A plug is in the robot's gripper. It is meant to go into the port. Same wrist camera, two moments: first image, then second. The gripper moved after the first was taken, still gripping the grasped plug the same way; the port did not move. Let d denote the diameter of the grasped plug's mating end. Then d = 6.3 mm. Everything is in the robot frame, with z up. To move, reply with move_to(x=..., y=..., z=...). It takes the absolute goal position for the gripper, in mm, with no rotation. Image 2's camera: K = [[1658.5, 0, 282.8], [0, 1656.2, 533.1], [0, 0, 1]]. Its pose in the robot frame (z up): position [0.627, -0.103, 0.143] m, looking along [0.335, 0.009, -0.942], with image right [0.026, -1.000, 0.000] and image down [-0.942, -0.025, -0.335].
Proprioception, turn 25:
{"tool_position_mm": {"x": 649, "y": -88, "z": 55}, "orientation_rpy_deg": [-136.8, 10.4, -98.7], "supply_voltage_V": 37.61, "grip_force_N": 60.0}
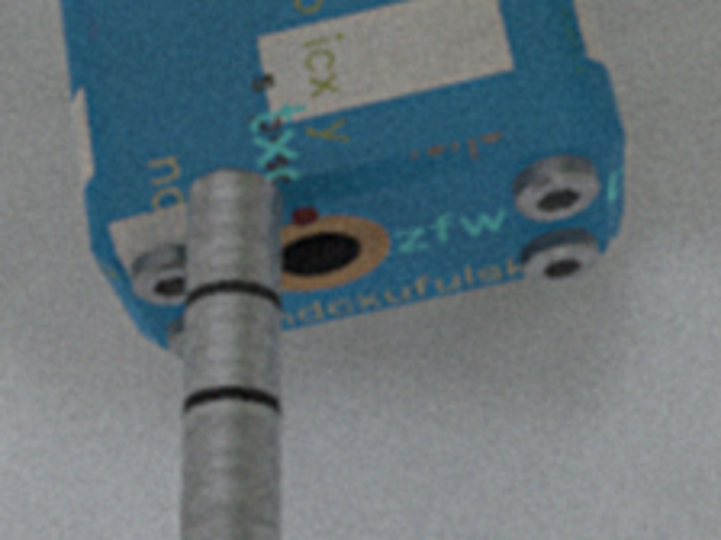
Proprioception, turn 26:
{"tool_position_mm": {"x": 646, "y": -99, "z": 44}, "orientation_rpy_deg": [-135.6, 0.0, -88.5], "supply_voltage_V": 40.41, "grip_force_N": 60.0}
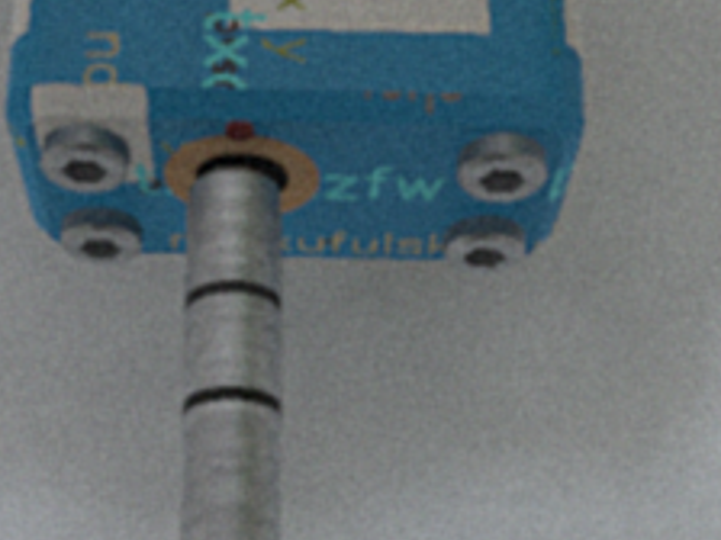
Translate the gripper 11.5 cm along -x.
move_to(x=531, y=-99, z=44)
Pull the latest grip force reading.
60.0 N
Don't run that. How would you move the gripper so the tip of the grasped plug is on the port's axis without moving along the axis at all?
move_to(x=646, y=-99, z=41)
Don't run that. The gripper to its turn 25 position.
move_to(x=649, y=-88, z=55)
